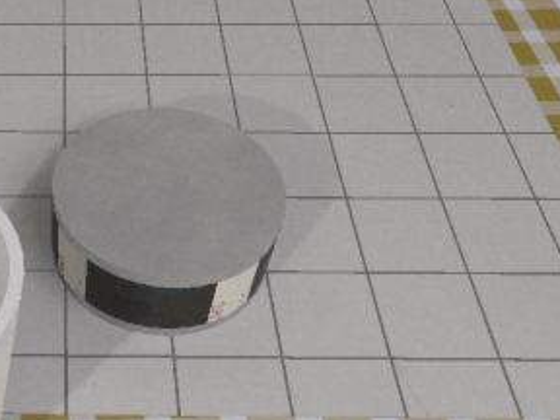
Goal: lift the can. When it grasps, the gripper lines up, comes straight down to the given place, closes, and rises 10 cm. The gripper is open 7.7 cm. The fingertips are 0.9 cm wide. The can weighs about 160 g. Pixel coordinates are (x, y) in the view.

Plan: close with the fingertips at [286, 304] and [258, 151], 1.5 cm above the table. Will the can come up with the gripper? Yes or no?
No
